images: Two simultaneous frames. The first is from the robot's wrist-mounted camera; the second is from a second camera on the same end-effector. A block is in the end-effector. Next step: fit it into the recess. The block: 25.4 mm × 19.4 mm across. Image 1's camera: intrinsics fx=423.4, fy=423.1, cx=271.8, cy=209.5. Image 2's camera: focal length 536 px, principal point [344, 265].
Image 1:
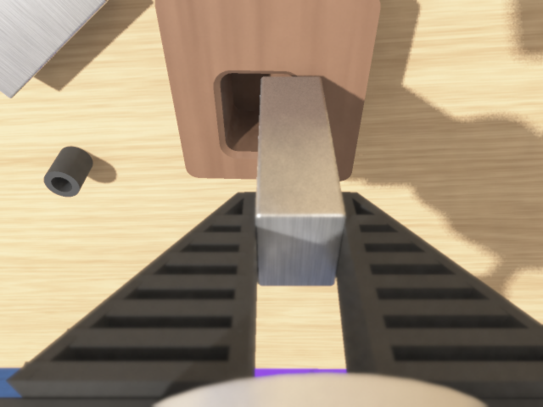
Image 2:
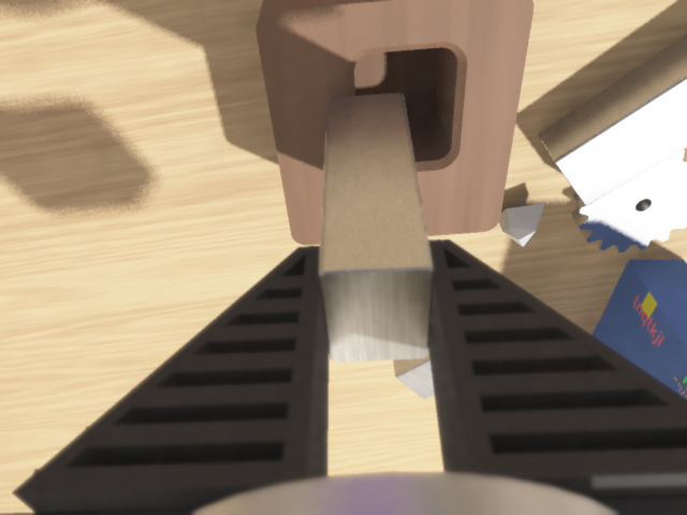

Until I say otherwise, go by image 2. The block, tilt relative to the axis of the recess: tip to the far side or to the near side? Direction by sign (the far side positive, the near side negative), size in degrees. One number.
-1.1
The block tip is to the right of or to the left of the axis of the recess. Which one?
left
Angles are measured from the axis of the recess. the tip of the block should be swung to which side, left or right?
left
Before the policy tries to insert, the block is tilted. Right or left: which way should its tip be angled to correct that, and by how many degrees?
Left, 2.4 degrees
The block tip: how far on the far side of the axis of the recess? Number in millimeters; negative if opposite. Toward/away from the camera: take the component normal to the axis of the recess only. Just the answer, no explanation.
+3.1
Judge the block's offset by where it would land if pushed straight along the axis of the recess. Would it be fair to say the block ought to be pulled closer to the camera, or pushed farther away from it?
pulled
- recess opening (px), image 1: [259, 118]
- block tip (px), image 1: [290, 111]
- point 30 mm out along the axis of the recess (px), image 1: [253, 174]
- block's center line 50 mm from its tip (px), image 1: [296, 215]
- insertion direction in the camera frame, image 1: [0.04, -0.71, 0.70]
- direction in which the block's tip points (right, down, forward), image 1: [0.00, -0.69, 0.72]
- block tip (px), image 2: [367, 139]
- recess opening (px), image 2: [406, 114]
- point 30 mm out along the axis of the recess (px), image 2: [422, 176]
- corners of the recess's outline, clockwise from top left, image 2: [353, 57], [460, 48], [451, 163], [360, 170]
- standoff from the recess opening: 2.6 mm
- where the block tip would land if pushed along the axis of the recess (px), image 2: [366, 134]
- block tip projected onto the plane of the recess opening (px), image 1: [290, 107]
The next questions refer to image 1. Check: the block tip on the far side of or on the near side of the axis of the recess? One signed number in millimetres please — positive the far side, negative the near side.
-5.5
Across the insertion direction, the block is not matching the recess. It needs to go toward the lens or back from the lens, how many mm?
Back from the lens, 5.5 mm.
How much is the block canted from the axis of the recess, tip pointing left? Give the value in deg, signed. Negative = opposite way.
+2.1
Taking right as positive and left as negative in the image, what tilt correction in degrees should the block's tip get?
2.1°
